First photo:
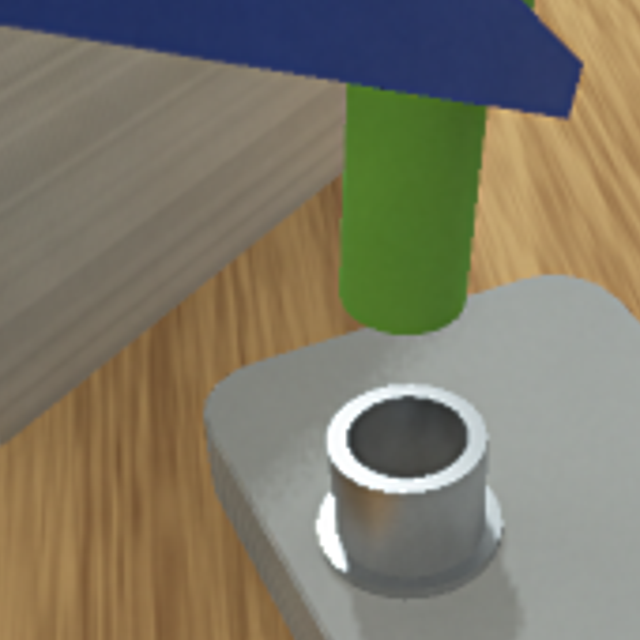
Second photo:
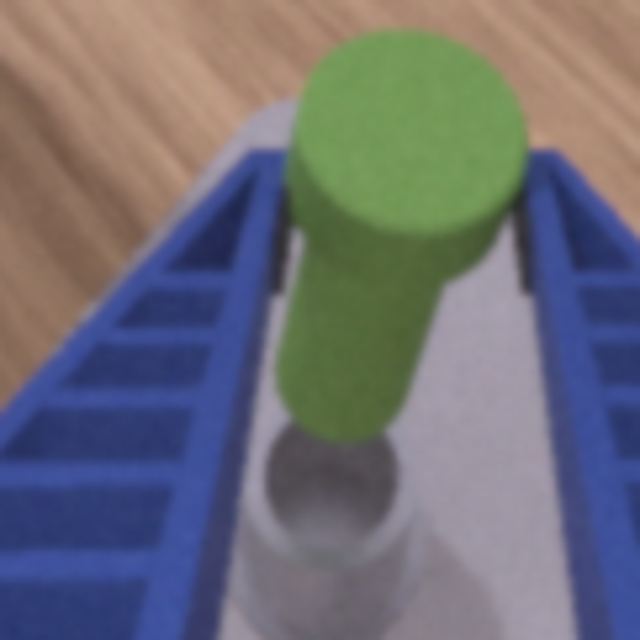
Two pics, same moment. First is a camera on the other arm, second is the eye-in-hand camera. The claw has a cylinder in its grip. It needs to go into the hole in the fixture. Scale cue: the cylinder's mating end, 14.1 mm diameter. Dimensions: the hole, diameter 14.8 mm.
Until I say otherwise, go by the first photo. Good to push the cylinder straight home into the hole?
No. Tilt the cylinder's rear end 5 deg to the left and 3 deg further from the camera, pivoting on its tip. Then push it straight in.
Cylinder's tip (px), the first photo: [402, 293]
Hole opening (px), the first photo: [407, 436]
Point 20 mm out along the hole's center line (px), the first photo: [403, 303]
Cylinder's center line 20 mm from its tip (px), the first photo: [414, 142]
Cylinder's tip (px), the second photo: [343, 370]
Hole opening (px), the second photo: [331, 474]
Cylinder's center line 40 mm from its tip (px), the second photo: [412, 129]
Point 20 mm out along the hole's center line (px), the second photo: [342, 377]
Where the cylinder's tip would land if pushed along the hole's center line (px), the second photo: [332, 474]
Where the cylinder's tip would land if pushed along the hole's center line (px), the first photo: [407, 436]
